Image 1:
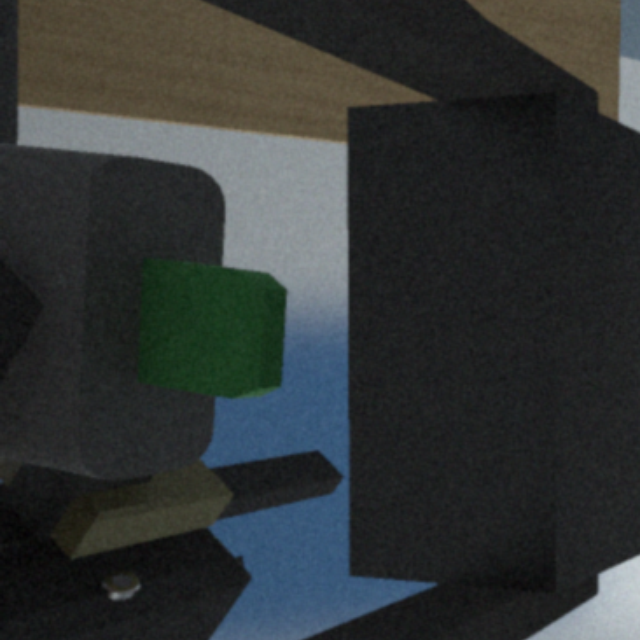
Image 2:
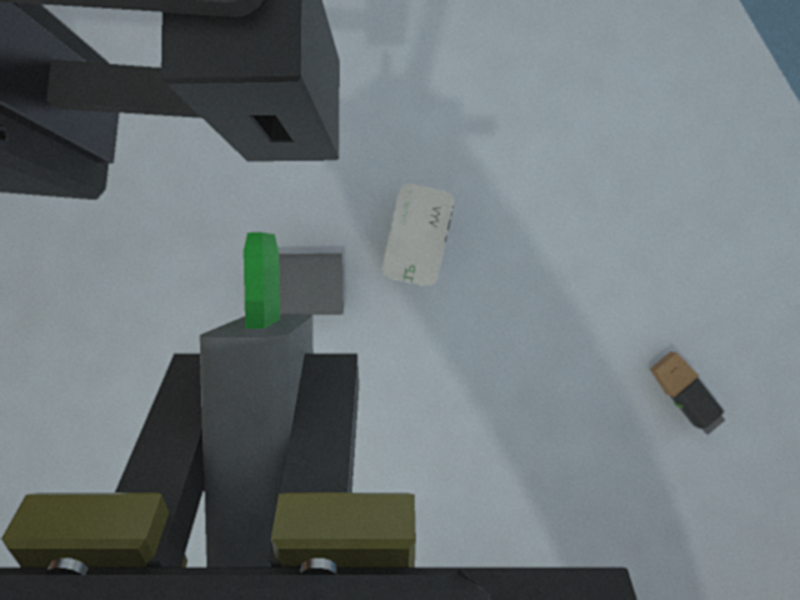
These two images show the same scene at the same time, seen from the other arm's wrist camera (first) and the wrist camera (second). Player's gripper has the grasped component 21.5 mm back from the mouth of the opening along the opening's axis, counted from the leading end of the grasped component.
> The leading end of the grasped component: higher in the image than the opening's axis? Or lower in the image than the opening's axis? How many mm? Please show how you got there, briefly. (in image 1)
Tip at [273, 338], opening at [434, 342]
Gap along the axis ≈ 21.5 mm
Pushed straight in, it lands at [420, 339]
Its miss has a component of 3.2 px toward the top of the picture
Scale that way ≈ 8.39 px/mm
Offset = 3.2 / 8.39 = 0.4 mm
So: 0.4 mm higher

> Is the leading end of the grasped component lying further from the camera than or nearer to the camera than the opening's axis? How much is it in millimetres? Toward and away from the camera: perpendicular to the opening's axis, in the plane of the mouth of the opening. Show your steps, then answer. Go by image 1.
Image 1: tip at [273, 338], opening at [434, 342]
Image 2: tip at [261, 233], opening at [272, 129]
Let g be the gap along the axis, d the offset away from image 1's camera, and s the offset downward in image 1
s ≈ -0.4 mm
In image 1 it looks 17.5 mm out along the axis: 0.75 g - 0.67 d = 17.5
In image 2 it looks -2.0 mm across the axis (right is positive): 0.97 d - 0.23 s = -2.0
Solving: g = 21.4 mm, d = -2.2 mm
So: 2.2 mm nearer

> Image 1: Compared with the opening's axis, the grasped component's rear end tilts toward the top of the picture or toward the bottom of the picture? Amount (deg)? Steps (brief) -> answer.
Tip at [273, 338]
30 mm back along its center line: [91, 310]
If it were straight, that would be at [90, 337]
The difference has a component of 27.3 px toward the top of the picture
At about 7.6 px/mm, that's 27.3 / 7.6 = 3.6 mm
Its rear end leans asin(3.6 / 30) = 7° that way, so its tip points toward the bottom of the picture
So: 7° up

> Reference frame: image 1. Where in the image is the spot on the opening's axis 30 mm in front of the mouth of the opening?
[236, 341]

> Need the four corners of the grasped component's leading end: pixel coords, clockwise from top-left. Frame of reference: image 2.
[247, 232], [262, 232], [274, 234], [261, 234]

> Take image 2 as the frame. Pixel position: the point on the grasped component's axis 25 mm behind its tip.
[264, 353]

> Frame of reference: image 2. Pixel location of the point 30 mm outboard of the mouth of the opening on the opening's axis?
[271, 274]

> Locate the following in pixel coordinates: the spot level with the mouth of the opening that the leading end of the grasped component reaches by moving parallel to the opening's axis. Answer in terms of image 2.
[262, 130]

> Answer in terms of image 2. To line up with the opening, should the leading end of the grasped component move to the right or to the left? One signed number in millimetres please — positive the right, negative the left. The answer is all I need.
2.0

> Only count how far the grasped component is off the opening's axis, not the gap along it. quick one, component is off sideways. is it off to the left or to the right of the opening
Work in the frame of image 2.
to the left
